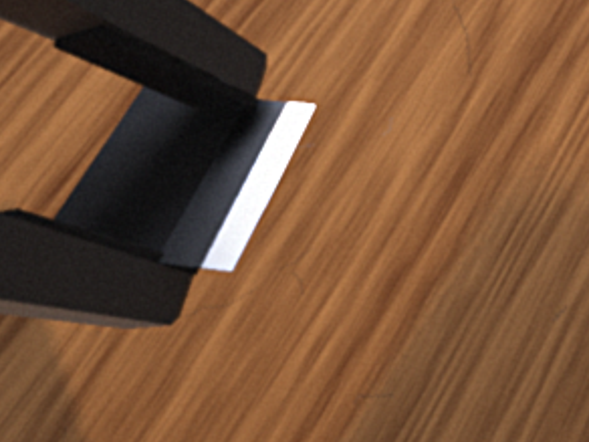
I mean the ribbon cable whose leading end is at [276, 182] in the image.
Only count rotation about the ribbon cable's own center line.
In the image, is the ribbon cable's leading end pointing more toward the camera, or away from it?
toward

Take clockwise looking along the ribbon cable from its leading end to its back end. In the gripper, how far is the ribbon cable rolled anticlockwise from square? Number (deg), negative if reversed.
-17

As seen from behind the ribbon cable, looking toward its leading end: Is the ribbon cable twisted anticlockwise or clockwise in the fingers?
anticlockwise
